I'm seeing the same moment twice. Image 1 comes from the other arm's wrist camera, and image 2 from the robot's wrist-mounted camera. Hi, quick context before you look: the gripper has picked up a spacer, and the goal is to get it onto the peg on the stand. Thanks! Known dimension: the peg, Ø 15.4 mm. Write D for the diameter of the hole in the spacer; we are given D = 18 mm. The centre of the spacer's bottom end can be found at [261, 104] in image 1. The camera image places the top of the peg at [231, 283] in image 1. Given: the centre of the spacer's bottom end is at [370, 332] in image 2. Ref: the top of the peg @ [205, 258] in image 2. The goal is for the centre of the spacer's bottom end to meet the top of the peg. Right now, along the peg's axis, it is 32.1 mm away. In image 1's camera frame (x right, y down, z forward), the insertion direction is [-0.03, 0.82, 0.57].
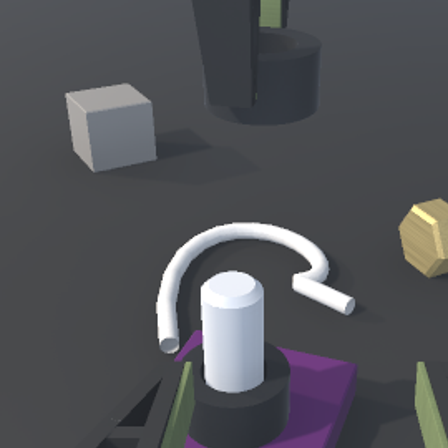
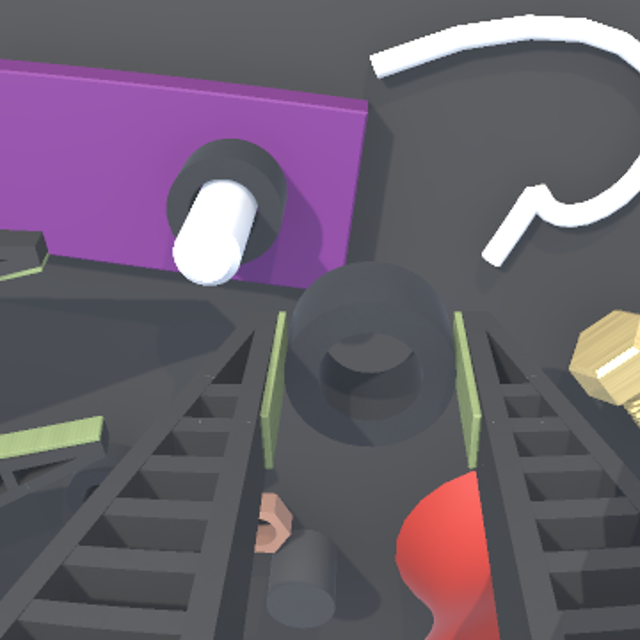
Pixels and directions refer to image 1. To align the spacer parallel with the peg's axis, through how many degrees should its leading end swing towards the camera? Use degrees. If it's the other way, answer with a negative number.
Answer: 0
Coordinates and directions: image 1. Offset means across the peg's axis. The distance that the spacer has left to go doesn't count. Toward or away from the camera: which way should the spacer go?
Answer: Toward the camera
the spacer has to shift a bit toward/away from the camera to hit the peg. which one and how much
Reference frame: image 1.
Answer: toward, 35.6 mm
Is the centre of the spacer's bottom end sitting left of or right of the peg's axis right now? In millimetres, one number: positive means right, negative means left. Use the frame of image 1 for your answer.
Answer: 8.1
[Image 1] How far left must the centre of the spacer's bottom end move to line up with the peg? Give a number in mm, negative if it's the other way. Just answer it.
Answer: 8.1
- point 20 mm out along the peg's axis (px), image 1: [229, 210]
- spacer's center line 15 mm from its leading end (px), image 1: [261, 45]
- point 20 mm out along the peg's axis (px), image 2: [188, 300]
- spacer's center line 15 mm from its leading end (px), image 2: [370, 376]
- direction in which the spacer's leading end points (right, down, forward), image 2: [0.00, -0.41, 0.91]
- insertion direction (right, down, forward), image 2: [0.00, -0.41, 0.91]
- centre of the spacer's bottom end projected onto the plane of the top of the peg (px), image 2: [369, 259]
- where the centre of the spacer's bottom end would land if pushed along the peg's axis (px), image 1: [262, 214]
